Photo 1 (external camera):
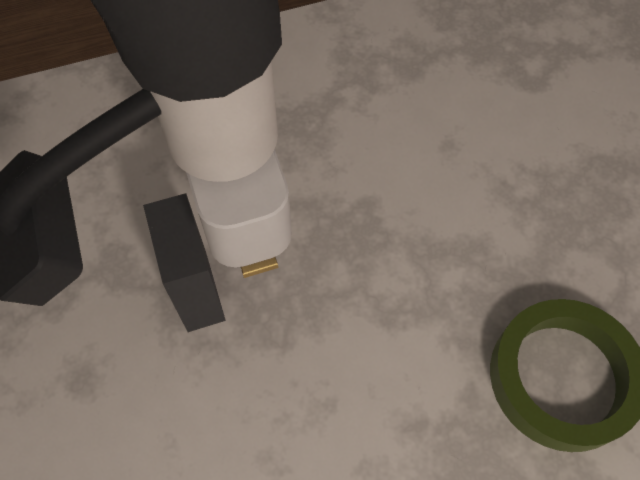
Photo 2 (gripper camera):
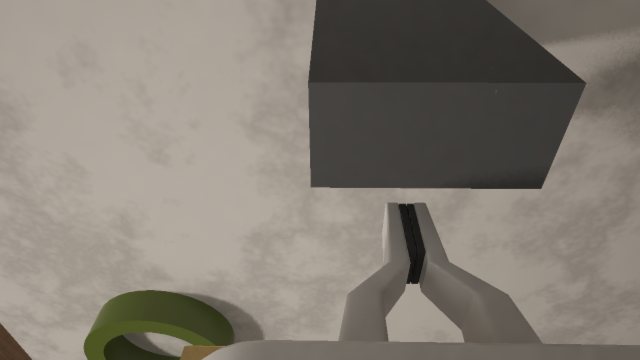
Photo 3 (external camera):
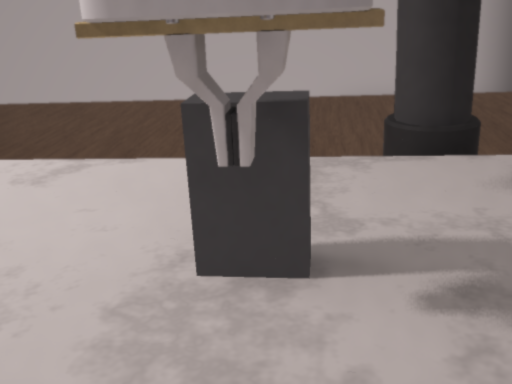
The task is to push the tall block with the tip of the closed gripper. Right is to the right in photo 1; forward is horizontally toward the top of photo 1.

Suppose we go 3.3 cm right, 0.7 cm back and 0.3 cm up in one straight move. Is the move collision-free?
Yes.
